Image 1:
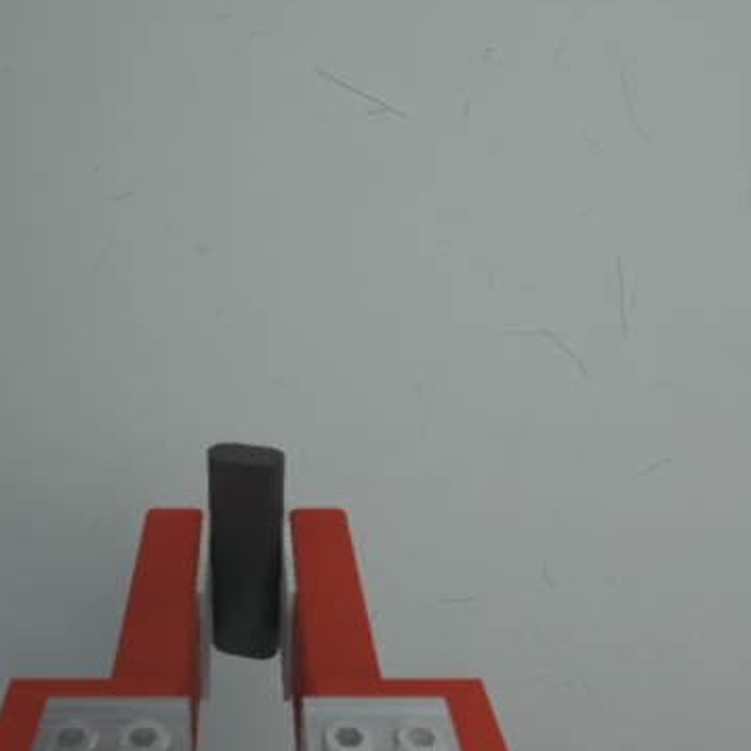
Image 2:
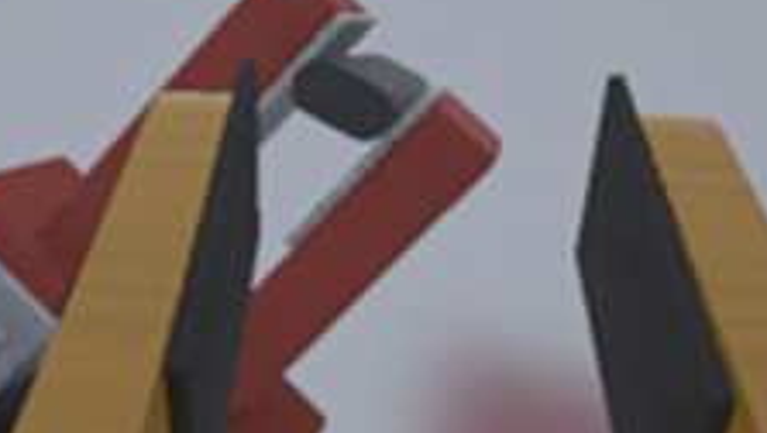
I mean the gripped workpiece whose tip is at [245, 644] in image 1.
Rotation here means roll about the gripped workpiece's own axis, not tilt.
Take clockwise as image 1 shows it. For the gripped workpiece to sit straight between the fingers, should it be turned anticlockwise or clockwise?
Anticlockwise
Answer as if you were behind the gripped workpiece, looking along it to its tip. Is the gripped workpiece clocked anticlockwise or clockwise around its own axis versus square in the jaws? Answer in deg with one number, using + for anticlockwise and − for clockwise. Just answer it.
-17
